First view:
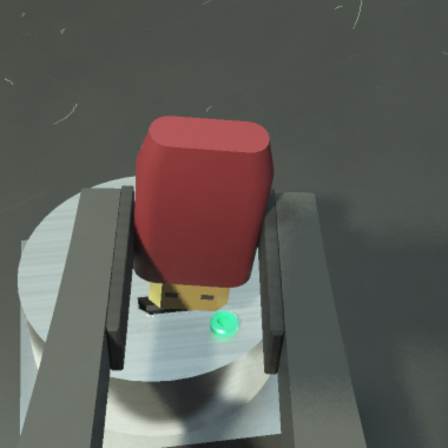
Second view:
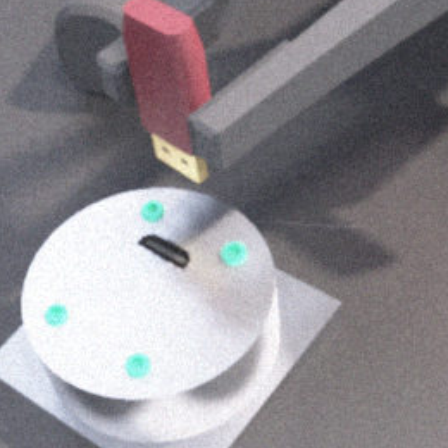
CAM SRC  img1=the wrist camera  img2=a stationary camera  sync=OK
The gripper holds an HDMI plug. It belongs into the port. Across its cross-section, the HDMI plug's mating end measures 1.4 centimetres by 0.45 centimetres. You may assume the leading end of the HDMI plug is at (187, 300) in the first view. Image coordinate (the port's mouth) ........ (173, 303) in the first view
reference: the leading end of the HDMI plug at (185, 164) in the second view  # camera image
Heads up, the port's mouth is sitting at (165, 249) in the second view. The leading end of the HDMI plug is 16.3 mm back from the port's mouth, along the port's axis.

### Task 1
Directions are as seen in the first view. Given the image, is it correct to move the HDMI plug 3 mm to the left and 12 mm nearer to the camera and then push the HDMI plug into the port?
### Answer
Not yet. That move goes the wrong way. Tilt the HDMI plug's back end 4° to the left and 3° further from the camera, pivoting on its tip. Roll it 9° anticlockwise, as seen from its back end. Move the HDMI plug 3 mm to the left and 12 mm further from the camera. Then slide it straight in.
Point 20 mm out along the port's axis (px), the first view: (172, 235)
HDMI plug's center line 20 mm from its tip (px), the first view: (197, 225)
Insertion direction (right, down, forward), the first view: [-0.01, 0.65, 0.76]
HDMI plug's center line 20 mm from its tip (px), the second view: (171, 93)
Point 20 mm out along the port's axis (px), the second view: (152, 193)
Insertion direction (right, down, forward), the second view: [0.18, 0.56, 0.81]
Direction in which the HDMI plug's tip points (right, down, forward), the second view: [0.19, 0.62, 0.76]
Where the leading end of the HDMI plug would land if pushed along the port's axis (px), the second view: (193, 211)
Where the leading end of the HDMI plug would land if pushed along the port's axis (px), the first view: (187, 352)
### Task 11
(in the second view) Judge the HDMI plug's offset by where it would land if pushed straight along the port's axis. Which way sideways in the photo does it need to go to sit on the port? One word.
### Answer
left
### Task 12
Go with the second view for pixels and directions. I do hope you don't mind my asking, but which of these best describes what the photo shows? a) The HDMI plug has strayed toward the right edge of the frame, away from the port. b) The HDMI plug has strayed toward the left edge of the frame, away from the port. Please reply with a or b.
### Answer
a
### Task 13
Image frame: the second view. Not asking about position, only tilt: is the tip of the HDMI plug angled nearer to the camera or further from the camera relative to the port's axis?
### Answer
Nearer
